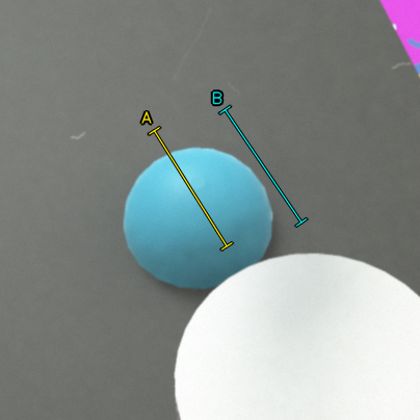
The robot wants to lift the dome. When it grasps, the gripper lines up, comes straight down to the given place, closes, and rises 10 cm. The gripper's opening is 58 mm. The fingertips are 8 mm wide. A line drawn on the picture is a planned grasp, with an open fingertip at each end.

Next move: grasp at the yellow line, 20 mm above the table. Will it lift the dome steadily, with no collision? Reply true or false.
false
